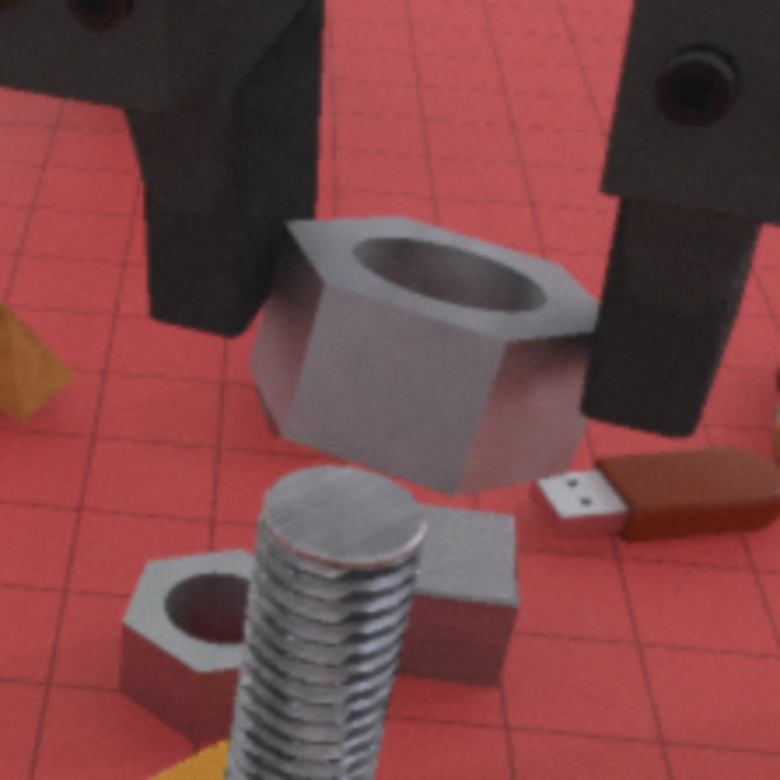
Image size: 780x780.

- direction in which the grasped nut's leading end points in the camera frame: [-0.19, 0.83, 0.53]
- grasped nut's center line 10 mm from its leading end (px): x=436, y=314

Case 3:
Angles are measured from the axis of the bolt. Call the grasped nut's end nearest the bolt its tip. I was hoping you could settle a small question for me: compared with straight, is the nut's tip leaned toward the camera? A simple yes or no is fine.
Yes

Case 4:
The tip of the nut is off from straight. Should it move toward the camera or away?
away
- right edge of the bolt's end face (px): x=422, y=522
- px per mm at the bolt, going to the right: 10.8
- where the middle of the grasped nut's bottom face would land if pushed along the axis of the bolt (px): x=383, y=522
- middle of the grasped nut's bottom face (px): x=403, y=421
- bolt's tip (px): x=344, y=509

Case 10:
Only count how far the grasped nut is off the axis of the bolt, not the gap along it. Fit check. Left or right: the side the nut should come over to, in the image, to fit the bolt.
Left
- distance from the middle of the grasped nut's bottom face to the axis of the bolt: 3.9 mm
